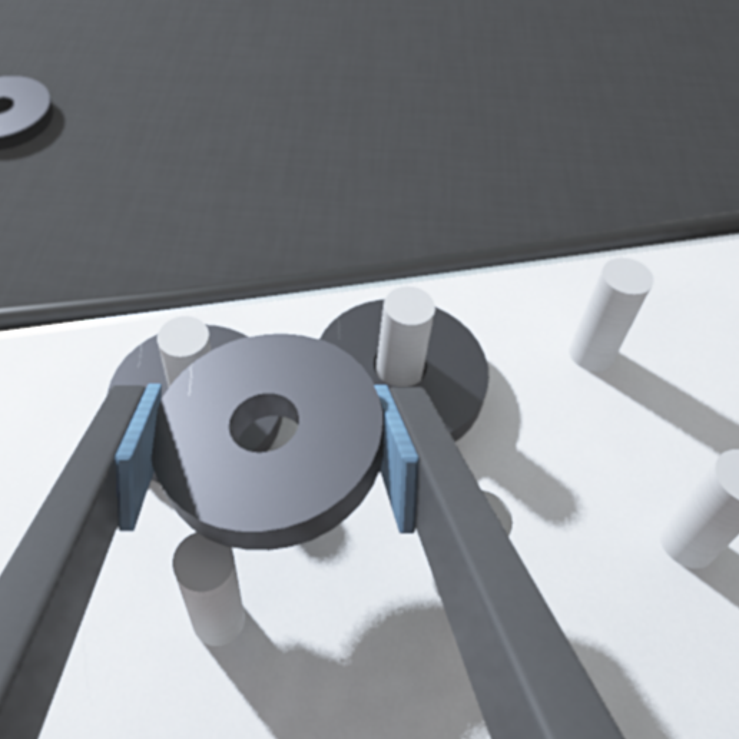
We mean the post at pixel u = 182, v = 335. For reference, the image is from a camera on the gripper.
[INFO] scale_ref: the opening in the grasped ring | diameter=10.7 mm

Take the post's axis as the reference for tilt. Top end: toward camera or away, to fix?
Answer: toward
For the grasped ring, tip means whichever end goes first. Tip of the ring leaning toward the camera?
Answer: Yes
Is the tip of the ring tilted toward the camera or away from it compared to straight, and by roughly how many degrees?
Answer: Toward the camera, 5°
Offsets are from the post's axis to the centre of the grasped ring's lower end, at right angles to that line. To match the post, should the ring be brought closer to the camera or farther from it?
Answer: Farther
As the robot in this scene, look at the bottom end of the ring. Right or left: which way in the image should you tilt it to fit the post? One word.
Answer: left
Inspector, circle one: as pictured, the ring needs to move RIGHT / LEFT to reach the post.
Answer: Left
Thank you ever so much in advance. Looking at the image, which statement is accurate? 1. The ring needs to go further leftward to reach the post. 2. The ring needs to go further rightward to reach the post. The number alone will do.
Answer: 1
